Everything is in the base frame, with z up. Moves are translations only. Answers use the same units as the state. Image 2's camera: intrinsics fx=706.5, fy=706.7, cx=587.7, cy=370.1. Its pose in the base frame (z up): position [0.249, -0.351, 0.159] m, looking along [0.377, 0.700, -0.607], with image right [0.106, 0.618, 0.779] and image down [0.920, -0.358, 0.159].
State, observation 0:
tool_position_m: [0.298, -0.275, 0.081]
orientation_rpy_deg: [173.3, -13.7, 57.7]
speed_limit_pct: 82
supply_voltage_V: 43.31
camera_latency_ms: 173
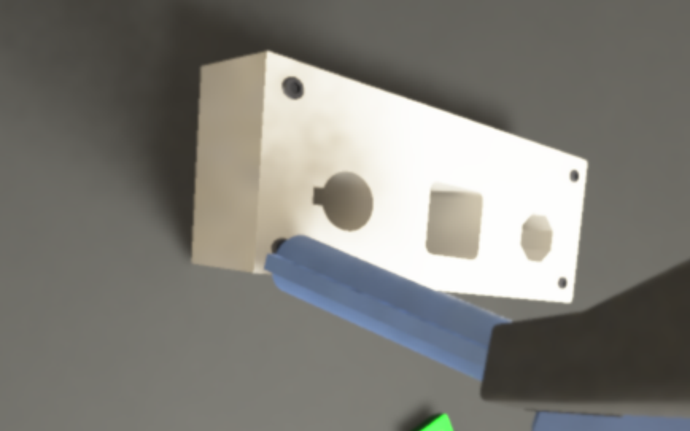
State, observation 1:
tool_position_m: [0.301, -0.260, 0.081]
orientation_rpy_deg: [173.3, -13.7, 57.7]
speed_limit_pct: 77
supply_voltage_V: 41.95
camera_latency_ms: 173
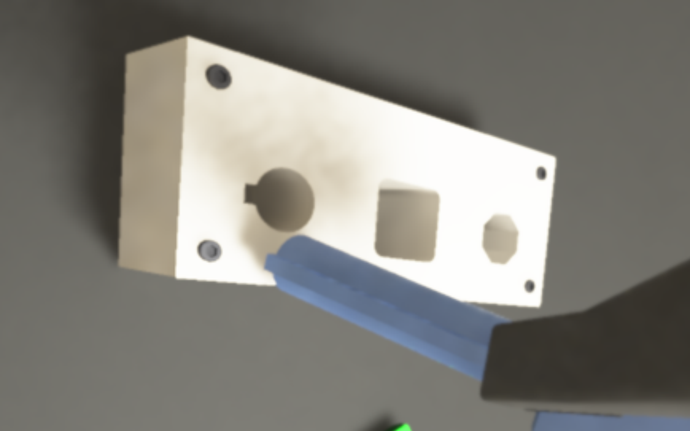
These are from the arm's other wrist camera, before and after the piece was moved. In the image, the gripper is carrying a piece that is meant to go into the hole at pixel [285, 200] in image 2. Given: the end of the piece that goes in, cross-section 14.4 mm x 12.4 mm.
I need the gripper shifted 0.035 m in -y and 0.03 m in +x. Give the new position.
[0.331, -0.295, 0.081]
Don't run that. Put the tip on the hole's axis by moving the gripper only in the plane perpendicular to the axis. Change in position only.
[-0.012, 0.004, 0.000]
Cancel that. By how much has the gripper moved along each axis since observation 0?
[0.003, 0.015, 0.000]
